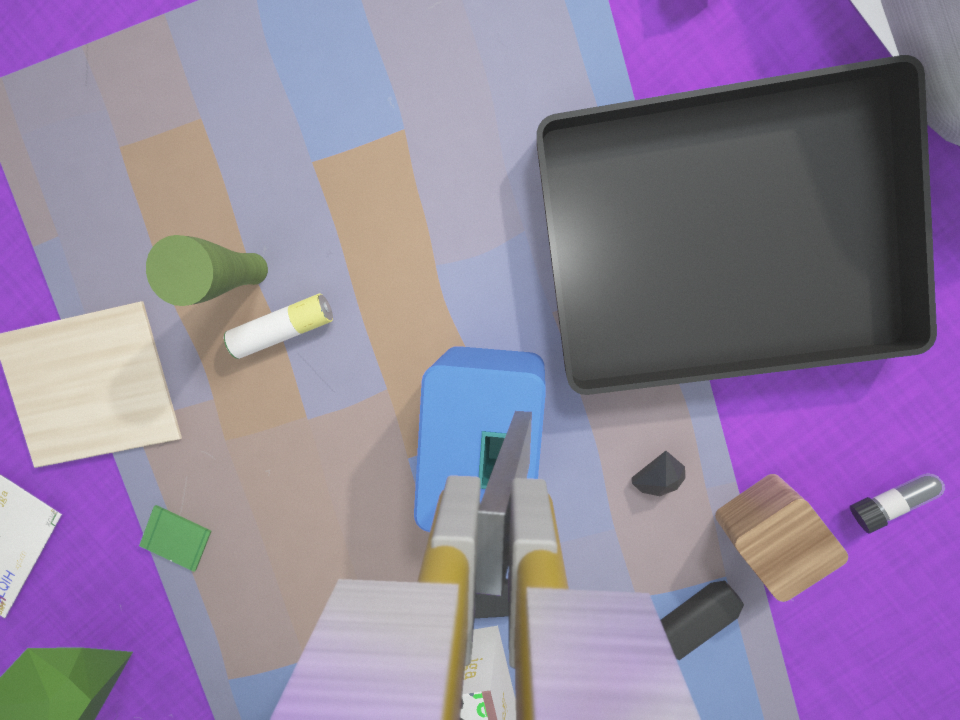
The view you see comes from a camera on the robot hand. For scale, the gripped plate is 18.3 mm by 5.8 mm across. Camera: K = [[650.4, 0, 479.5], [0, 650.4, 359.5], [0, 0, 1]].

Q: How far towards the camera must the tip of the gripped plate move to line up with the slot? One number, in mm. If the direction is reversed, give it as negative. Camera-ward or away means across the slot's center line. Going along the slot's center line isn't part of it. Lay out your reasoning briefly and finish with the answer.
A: Leading end at [522, 437], slot at [492, 461]
Gap along the axis ≈ 26.9 mm
Pushed straight in, it lands at [524, 418]
Its miss has a component of 48.2 px closer to the camera
Scale that way ≈ 2.5 px/mm
Offset = 48.2 / 2.5 = 19.3 mm
Answer: -19.3
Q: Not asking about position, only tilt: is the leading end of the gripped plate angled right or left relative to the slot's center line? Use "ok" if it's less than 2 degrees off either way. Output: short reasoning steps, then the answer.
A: Leading end at [522, 437]
50 mm back along its center line: [508, 488]
If it were straight, that would be at [517, 486]
The difference has a component of 9.0 px left
At about 3.75 px/mm, that's 9.0 / 3.75 = 2.4 mm
Its rear end leans asin(2.4 / 50) = 3° that way, so its leading end points right
Answer: Right
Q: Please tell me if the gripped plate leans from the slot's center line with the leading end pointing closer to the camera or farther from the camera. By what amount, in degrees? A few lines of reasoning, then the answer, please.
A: If it were straight, the gripped plate would be seen about 15° from end-on
It's seen about 16° from end-on
Its rear end leans 16 - 15 = 1° farther from the camera, so its leading end points closer to the camera
Answer: Closer, 1 degree
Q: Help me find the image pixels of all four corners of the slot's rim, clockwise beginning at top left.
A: [485, 436], [504, 437], [500, 487], [481, 485]
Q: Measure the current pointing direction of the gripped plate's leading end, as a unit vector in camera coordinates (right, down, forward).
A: [0.14, -0.16, 0.98]
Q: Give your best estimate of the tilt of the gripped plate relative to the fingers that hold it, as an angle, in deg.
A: 6 degrees
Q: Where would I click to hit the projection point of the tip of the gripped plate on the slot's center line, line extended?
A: [487, 485]
